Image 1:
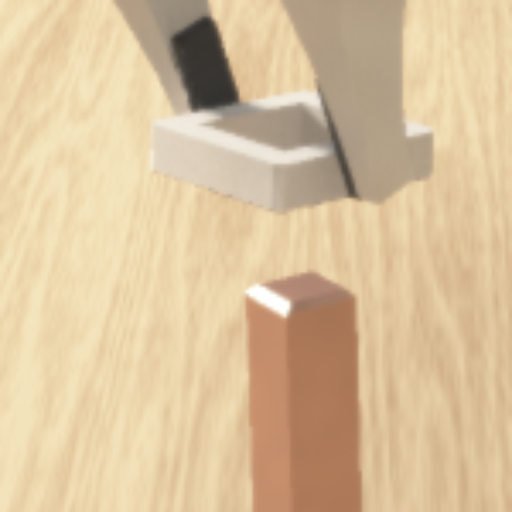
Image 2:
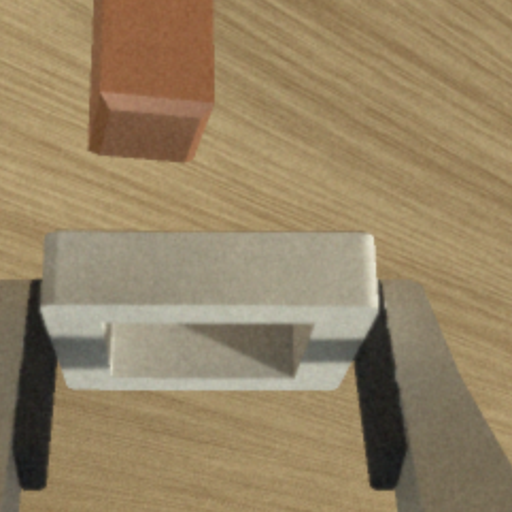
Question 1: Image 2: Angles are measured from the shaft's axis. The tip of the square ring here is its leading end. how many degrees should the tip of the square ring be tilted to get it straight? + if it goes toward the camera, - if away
-4°
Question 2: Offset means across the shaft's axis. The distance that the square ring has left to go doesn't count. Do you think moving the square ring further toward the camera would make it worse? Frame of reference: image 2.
No
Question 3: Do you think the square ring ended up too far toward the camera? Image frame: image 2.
No
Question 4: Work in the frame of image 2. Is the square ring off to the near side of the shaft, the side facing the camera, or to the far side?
far
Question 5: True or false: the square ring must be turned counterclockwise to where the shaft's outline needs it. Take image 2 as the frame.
False
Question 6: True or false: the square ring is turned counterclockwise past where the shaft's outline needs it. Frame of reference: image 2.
True
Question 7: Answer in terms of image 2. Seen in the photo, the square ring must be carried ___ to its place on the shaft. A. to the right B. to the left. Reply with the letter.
B
